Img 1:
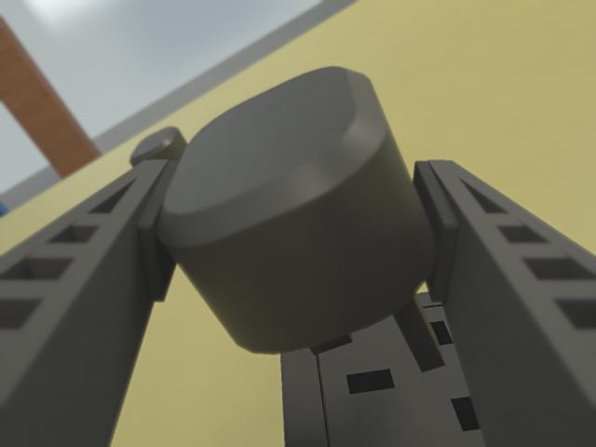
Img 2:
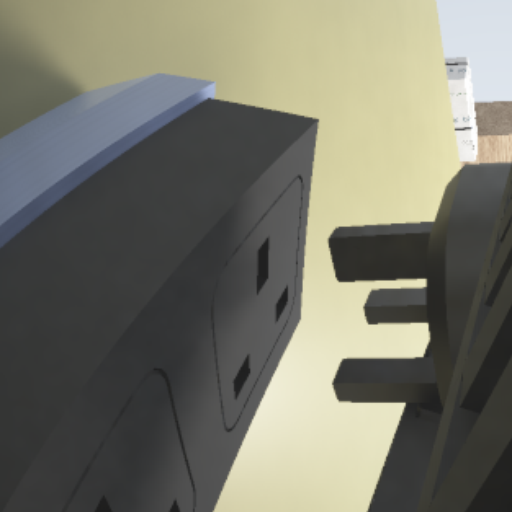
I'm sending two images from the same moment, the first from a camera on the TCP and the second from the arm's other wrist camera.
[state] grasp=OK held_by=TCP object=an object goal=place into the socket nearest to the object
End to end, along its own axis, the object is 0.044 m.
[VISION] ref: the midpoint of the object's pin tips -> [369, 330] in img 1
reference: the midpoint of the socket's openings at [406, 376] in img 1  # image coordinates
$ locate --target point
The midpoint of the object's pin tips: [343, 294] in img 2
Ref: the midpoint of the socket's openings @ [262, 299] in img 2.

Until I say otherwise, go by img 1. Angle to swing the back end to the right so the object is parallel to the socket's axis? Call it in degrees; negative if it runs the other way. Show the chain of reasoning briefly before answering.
Tip at [369, 330]
30 mm back along its center line: [301, 205]
If it were straight, that would be at [358, 189]
The difference has a component of 57.8 px to the left
At about 6.18 px/mm, that's 57.8 / 6.18 = 9.4 mm
Its back end leans asin(9.4 / 30) = 18° that way, so its tip points to the right
=> 18
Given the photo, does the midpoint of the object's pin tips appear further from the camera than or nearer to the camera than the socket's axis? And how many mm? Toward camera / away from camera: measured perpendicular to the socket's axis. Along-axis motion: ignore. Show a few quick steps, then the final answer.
Img 1: tip at [369, 330], socket at [406, 376]
Img 2: tip at [343, 294], socket at [262, 299]
Let g be the gap along the axis, d the offset away from img 1's camera, and s the offset to the right in img 1
s ≈ -6.5 mm
In img 1 it looks 8.2 mm out along the axis: 0.68 g + 0.73 d + 0.03 s = 8.2
In img 2 it looks 13.1 mm out along the axis: 0.96 g + 0.25 d + 0.15 s = 13.1
Solving: g = 15.4 mm, d = -2.8 mm
=> nearer, 2.8 mm
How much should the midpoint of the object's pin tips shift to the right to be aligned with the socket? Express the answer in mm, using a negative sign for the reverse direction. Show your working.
Tip at [369, 330], socket at [406, 376]
Gap along the axis ≈ 15.4 mm
Pushed straight in, it lands at [374, 387]
Its miss has a component of 32.4 px to the left
Scale that way ≈ 4.95 px/mm
Offset = 32.4 / 4.95 = 6.5 mm
=> 6.5
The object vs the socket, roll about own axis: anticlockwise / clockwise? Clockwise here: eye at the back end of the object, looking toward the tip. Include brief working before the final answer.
Across its tip, its midline runs from [314, 349] to [428, 309]
Matched to the socket, that would run from [314, 352] to [427, 307]
So it's rolled about 4° clockwise
=> clockwise
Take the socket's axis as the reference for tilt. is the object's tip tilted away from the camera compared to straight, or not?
yes
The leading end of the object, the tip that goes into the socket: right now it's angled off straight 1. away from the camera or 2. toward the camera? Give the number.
1
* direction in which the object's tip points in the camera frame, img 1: [0.43, 0.77, 0.47]
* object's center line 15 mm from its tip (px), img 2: [430, 291]
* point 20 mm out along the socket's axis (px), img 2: [367, 325]
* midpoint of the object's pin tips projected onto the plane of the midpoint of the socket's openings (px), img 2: [259, 273]
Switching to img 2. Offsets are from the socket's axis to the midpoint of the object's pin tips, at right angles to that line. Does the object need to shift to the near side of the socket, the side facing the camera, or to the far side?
far
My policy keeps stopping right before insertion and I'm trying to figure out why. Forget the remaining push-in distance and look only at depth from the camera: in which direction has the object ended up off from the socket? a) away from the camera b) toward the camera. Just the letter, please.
b
